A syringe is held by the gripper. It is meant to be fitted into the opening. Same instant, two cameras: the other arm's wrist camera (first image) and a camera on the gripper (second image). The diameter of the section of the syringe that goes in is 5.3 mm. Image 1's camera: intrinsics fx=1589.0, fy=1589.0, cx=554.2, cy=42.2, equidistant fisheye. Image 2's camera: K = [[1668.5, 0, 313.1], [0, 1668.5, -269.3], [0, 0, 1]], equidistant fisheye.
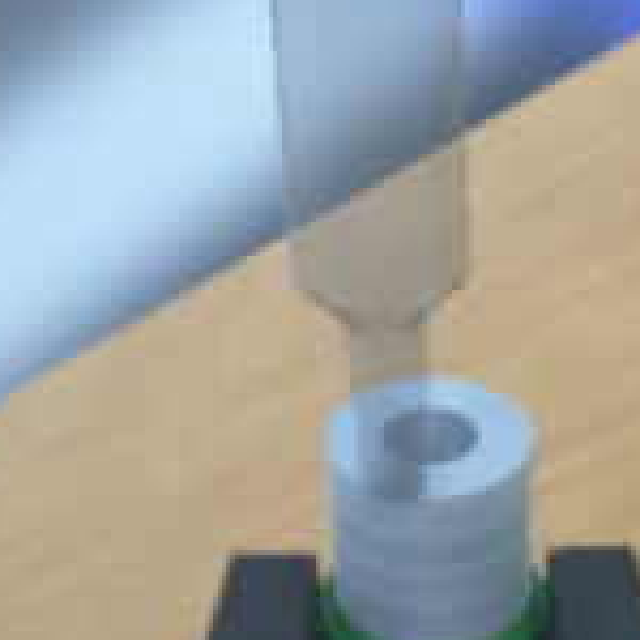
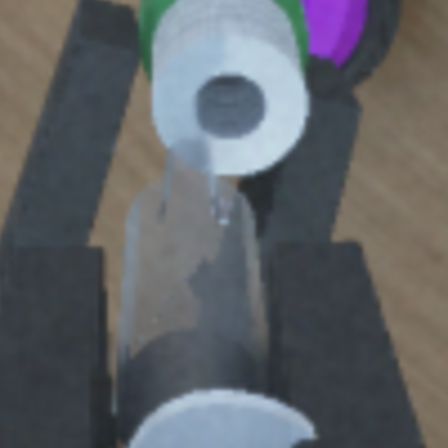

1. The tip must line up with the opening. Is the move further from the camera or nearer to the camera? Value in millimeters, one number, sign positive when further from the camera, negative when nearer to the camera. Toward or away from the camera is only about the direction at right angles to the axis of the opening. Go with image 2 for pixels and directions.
-5.0

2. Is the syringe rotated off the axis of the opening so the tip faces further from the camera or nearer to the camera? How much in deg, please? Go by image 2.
further, 4°

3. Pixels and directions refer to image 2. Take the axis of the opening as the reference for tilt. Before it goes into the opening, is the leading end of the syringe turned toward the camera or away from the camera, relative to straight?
away

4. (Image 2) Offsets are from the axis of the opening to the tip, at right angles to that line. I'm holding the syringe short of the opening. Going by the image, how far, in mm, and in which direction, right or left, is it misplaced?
4.1 mm, left

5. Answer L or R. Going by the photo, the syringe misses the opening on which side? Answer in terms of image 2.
L
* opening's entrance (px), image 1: (429, 435)
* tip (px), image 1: (396, 485)
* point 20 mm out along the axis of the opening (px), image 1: (424, 177)
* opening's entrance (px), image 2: (230, 106)
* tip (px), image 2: (189, 158)
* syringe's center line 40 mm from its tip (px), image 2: (193, 367)
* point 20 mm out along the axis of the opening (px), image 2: (239, 207)
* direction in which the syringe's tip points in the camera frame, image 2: [-0.08, -0.13, 0.99]
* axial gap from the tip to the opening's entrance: 0.3 mm
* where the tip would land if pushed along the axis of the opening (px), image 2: (189, 157)
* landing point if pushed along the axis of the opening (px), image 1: (396, 489)
